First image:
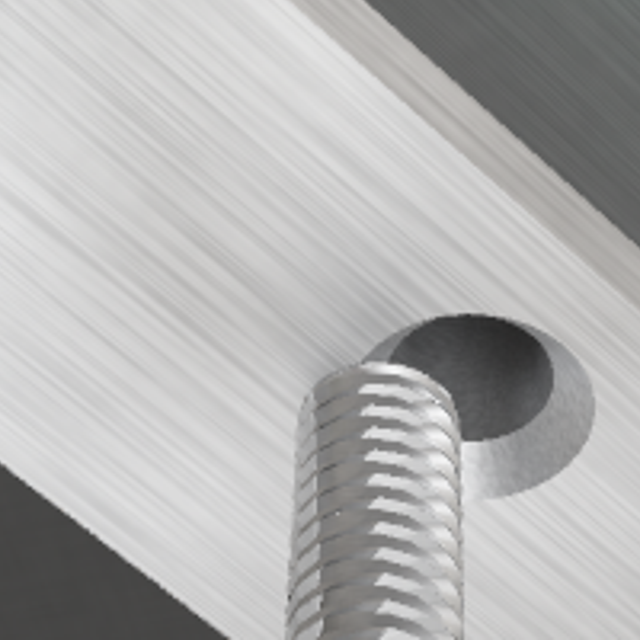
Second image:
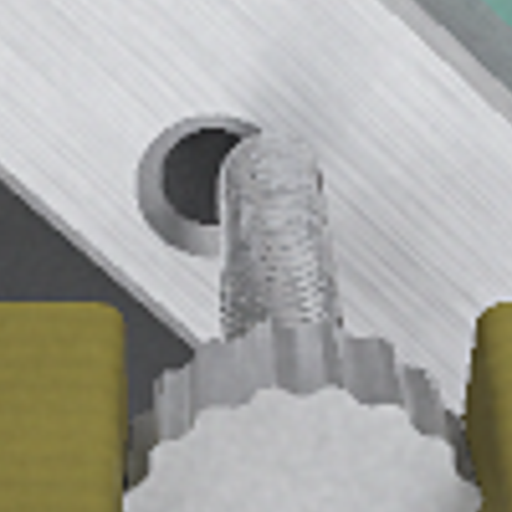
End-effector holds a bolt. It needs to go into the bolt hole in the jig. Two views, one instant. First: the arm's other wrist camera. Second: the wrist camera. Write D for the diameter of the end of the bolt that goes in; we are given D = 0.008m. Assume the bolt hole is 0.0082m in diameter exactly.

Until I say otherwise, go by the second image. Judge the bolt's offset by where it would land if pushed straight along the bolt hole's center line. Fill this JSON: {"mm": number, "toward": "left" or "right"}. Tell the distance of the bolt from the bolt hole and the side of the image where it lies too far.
{"mm": 4.4, "toward": "right"}
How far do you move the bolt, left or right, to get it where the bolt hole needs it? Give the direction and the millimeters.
4.4 mm left
